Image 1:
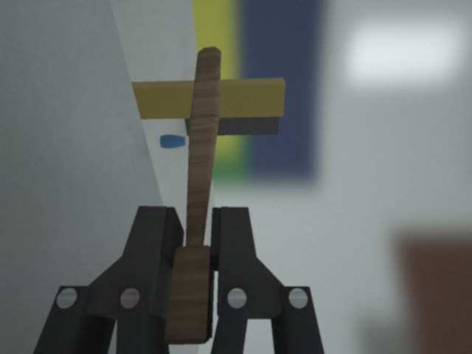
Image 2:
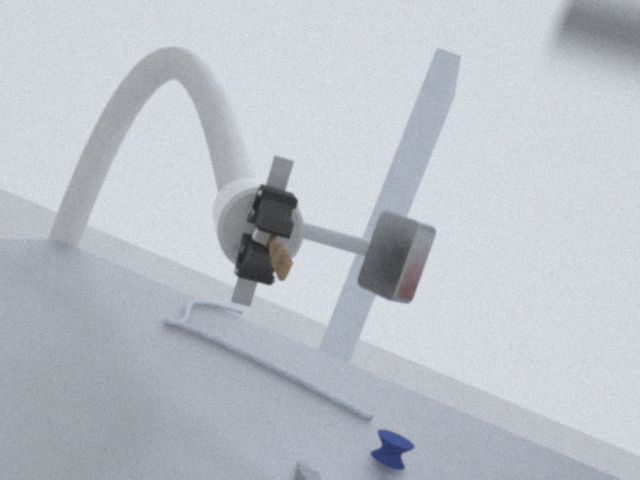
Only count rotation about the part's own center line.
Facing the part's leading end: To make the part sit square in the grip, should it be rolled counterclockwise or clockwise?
counterclockwise
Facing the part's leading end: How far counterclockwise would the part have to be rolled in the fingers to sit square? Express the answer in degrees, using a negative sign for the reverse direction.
+9
